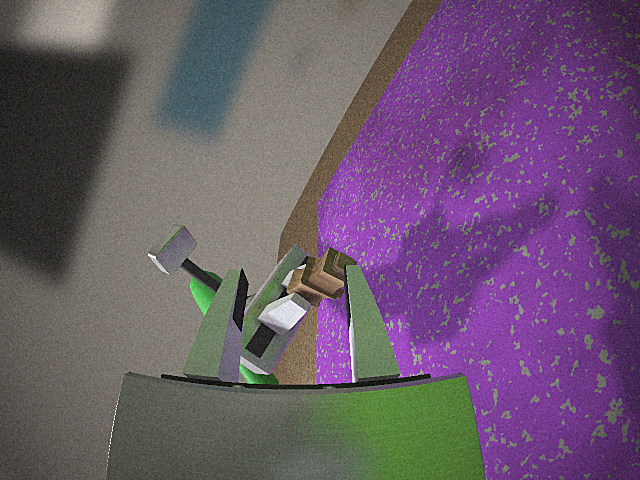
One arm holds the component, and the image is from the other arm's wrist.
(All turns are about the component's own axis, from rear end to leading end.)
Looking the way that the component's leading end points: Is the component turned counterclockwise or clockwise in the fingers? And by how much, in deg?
clockwise, 12°
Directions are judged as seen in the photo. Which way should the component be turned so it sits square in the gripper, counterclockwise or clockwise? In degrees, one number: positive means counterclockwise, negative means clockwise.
-12
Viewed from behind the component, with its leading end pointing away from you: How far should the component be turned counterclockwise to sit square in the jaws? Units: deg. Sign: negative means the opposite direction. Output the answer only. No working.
+12
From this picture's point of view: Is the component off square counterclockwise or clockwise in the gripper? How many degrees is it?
counterclockwise, 12°
